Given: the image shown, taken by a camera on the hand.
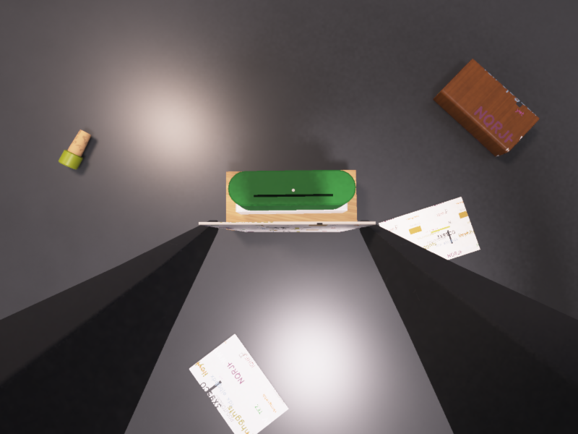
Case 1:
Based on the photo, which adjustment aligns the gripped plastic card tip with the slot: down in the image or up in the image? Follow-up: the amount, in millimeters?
25.5 mm up
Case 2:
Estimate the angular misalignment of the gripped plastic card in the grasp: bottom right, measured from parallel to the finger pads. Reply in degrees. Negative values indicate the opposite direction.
2
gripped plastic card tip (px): (293, 231)
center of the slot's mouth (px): (293, 195)
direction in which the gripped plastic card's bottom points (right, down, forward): [0.04, 0.07, 1.00]
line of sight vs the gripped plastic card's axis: 2 degrees
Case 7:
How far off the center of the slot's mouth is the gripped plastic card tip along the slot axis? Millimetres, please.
Unclear from nearly end-on: roughly 21 to 45 mm. A look from the side would settle it.
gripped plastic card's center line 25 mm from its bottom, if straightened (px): (293, 229)
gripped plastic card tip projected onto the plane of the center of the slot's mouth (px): (292, 232)
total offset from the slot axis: 25.5 mm
